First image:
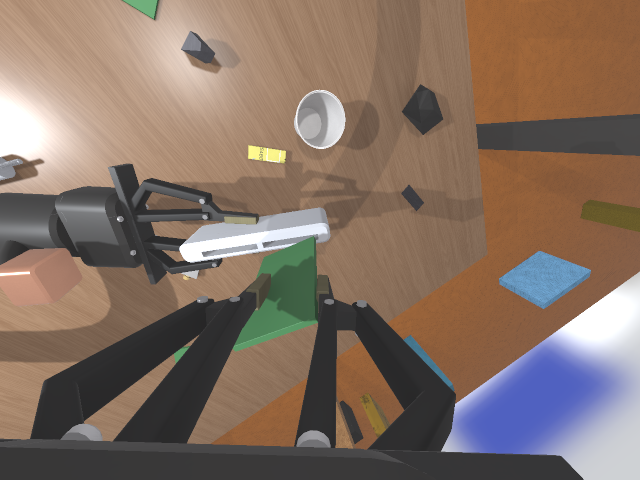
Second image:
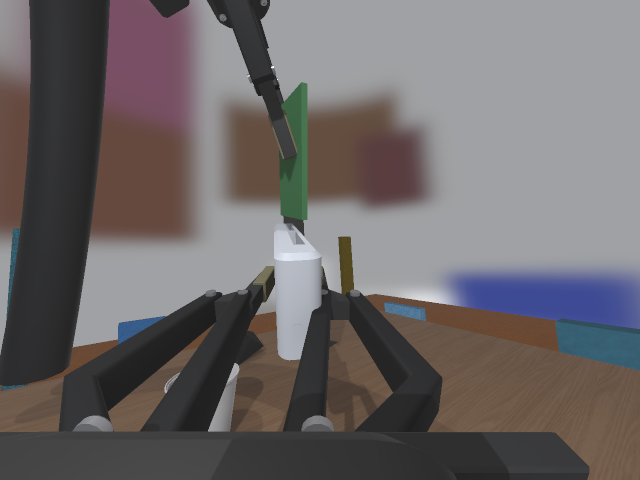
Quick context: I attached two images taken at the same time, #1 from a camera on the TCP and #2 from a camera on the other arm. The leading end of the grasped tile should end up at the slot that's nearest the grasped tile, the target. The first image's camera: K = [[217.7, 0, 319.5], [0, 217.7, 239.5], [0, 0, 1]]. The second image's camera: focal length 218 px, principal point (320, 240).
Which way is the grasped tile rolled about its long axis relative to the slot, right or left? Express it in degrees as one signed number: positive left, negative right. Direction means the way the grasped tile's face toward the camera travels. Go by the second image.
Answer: -17
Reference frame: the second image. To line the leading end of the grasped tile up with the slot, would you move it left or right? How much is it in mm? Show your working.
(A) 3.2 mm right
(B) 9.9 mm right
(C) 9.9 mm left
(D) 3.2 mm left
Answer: Leading end at (292, 217), slot at (288, 226)
Gap along the axis ≈ 7.7 mm
Pushed straight in, it lands at (292, 226)
Its miss has a component of 4.0 px right
Scale that way ≈ 1.25 px/mm
Offset = 4.0 / 1.25 = 3.2 mm
Answer: D
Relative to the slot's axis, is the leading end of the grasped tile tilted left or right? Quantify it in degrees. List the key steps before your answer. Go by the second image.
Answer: Leading end at (292, 217)
50 mm back along its center line: (291, 151)
If it were straight, that would be at (290, 151)
The difference has a component of 0.8 px right
At about 1.32 px/mm, that's 0.8 / 1.32 = 0.6 mm
Its rear end leans asin(0.6 / 50) = 1° that way, so its leading end points left
Answer: left, 1°
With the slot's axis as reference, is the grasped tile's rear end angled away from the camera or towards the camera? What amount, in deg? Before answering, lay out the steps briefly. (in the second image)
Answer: If it were straight, the grasped tile would be seen about 86° from end-on
It's seen about 85° from end-on
Its rear end leans 86 - 85 = 1° towards the camera, so its leading end points away from the camera
Answer: towards, 1°
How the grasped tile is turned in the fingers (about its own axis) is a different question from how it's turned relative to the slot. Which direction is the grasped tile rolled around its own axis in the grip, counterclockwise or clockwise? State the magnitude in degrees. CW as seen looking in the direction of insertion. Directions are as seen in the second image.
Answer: counterclockwise, 26°
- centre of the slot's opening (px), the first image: (290, 241)
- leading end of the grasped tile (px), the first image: (289, 248)
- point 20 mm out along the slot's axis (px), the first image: (288, 252)
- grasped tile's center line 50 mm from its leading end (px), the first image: (282, 287)
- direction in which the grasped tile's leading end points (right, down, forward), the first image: [-0.03, -0.46, 0.88]
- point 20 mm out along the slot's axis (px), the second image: (288, 201)
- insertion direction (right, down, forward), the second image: [0.01, 0.99, 0.17]
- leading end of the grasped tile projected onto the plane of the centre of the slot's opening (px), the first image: (290, 244)
